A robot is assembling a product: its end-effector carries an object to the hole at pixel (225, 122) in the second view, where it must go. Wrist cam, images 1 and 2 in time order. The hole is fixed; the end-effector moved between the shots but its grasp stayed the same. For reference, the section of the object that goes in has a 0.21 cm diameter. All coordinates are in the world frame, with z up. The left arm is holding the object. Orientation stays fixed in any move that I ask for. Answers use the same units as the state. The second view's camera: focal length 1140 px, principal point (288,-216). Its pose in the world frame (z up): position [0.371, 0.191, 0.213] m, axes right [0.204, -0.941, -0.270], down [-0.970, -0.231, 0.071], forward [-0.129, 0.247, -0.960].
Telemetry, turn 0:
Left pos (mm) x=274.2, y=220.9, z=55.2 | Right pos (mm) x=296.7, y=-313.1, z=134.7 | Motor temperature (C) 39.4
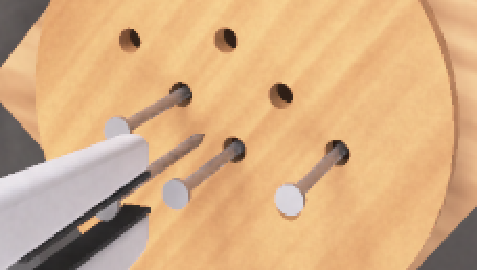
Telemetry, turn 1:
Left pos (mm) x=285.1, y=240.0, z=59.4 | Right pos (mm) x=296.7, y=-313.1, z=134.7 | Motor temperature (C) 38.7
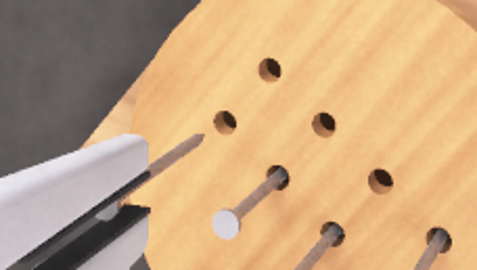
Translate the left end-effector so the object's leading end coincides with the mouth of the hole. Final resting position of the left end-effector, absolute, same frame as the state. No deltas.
x=284.8, y=238.7, z=51.9
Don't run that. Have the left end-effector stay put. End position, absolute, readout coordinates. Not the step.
x=285.1, y=240.0, z=59.4
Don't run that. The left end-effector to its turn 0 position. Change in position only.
x=-10.9, y=-19.1, z=-4.2
